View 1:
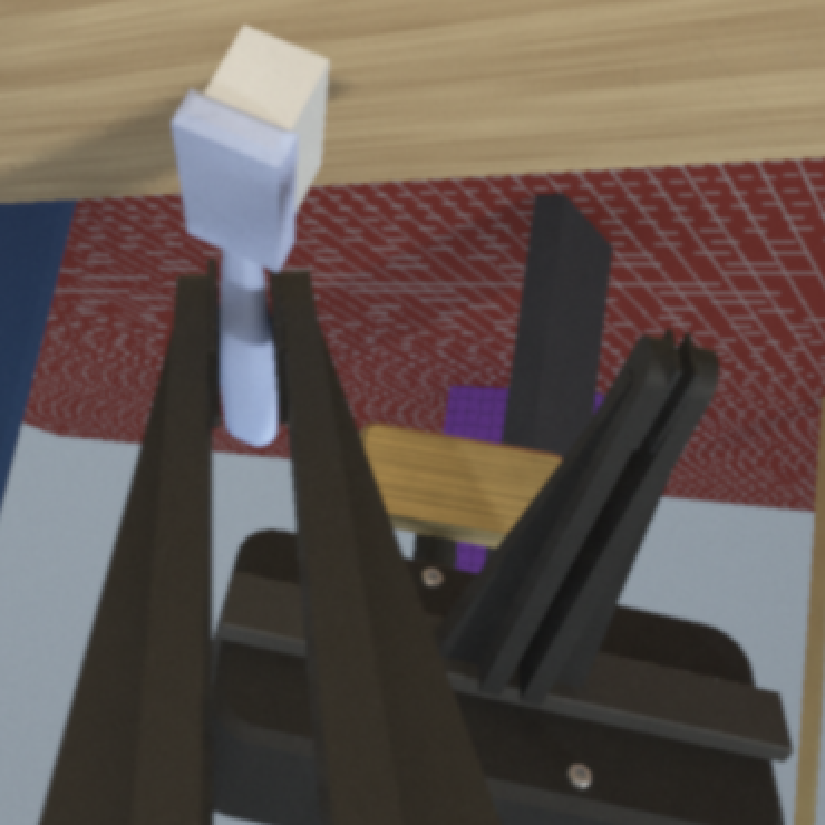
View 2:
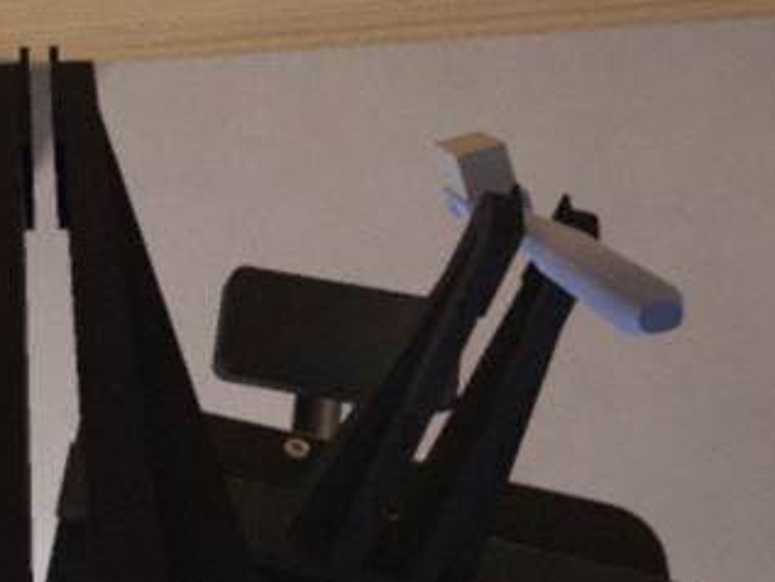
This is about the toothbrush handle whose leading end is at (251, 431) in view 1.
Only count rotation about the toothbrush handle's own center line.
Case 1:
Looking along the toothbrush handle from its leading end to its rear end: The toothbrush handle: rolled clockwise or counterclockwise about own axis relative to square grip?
counterclockwise
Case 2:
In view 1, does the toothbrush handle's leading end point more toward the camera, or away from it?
away
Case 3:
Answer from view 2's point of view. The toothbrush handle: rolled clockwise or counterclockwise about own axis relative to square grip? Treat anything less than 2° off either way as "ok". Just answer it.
counterclockwise
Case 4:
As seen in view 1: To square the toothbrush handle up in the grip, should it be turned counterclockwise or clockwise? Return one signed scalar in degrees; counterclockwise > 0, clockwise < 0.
29
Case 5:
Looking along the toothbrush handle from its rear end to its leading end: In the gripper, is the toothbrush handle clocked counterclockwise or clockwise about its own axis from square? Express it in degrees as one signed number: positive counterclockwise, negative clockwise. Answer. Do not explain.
-29
